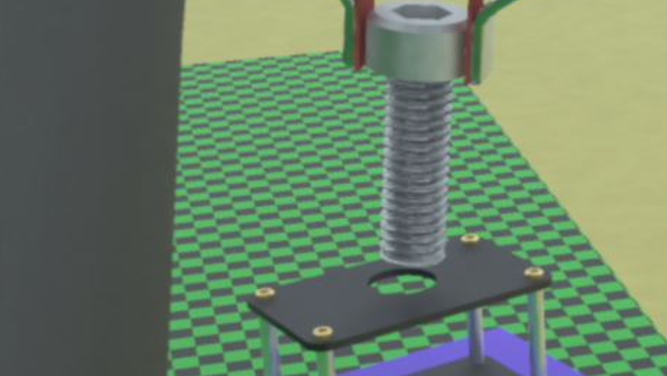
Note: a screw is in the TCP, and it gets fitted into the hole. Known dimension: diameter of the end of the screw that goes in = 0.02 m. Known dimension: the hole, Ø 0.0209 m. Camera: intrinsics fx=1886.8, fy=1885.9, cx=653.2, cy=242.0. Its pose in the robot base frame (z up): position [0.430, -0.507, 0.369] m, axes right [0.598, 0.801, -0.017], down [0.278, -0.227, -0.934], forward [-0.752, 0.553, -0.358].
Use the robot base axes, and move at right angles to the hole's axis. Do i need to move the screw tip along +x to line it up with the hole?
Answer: No

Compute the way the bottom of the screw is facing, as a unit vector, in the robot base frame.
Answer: [-0.07, -0.07, -0.99]
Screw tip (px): (412, 256)
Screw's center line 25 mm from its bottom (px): (415, 177)
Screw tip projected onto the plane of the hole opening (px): (414, 285)
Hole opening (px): (402, 280)

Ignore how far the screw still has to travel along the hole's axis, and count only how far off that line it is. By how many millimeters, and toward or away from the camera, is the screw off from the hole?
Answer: 4.7 mm toward the camera.

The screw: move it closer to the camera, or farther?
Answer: Farther
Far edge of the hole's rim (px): (401, 268)
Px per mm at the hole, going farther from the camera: 1.2

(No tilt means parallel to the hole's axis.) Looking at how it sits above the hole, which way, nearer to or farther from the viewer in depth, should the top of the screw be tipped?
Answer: Away from the viewer

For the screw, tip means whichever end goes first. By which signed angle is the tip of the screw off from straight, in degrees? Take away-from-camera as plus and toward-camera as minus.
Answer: +1.6°

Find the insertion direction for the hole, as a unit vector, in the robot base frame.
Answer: [0.00, 0.00, -1.00]
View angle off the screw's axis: 67.5°

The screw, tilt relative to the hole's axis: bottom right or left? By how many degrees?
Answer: 5.6° left

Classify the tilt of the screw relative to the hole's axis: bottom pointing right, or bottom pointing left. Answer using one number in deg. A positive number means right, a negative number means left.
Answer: -5.6
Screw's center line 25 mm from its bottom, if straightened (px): (407, 177)
